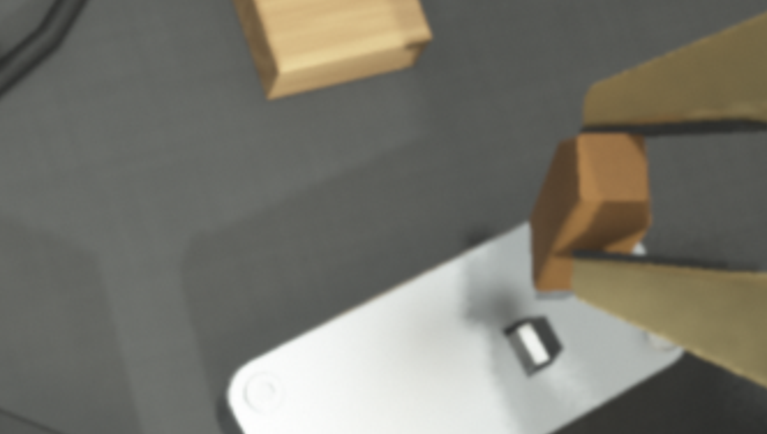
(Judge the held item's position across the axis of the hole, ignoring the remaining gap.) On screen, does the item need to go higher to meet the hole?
No
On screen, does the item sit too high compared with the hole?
Yes
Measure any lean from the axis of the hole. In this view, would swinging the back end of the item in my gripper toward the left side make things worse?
Yes
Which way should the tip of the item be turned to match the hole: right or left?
Left
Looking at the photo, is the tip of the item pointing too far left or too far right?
It's pointing too far right.
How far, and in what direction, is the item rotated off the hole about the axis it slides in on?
28.9 degrees clockwise
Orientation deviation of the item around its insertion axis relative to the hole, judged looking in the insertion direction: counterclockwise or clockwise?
clockwise
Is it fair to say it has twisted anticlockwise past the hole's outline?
No
